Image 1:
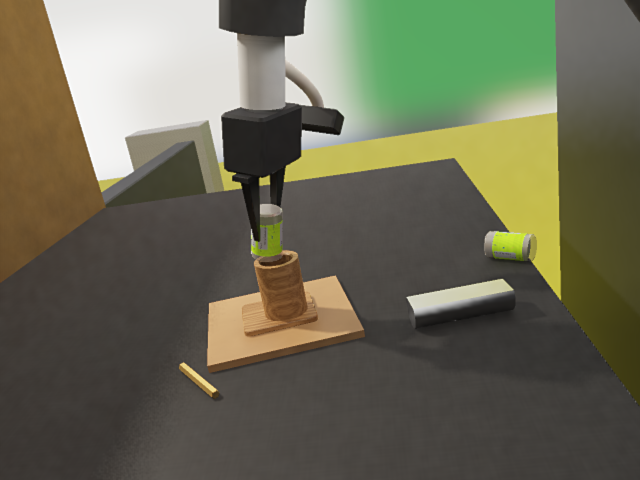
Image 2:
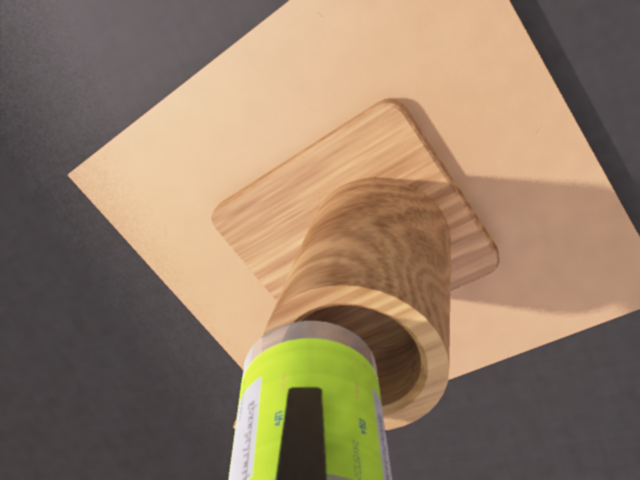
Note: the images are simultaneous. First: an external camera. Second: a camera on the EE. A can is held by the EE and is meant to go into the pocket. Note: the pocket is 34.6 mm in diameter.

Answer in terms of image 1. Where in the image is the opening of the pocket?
[275, 259]
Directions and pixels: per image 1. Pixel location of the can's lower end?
[267, 256]
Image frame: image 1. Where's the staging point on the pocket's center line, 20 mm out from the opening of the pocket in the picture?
[272, 242]
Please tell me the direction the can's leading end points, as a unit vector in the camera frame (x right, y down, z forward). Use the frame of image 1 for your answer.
[-0.02, 0.90, 0.44]
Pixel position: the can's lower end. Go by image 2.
[310, 367]
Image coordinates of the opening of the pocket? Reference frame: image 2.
[352, 363]
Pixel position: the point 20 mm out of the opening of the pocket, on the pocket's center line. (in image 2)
[339, 423]
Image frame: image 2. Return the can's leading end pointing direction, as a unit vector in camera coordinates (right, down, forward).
[-0.01, -0.51, 0.86]
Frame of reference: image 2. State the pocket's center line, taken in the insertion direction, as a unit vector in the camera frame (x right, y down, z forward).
[0.20, -0.49, 0.85]
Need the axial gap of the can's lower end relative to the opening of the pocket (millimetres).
3.2 mm
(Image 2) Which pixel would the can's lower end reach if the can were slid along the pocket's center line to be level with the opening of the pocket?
[312, 358]
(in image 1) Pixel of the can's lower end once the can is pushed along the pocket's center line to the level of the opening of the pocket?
[267, 258]
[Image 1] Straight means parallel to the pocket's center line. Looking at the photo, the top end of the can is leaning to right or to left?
right
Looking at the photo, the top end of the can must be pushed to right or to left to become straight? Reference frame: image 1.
left
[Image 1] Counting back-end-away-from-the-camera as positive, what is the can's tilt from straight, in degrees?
-8 degrees
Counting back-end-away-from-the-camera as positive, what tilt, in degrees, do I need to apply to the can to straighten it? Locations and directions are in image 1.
8 degrees
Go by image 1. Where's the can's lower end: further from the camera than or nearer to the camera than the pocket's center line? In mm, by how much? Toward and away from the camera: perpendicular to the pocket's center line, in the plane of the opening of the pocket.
further, 5.9 mm
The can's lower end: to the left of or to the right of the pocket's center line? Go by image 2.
left
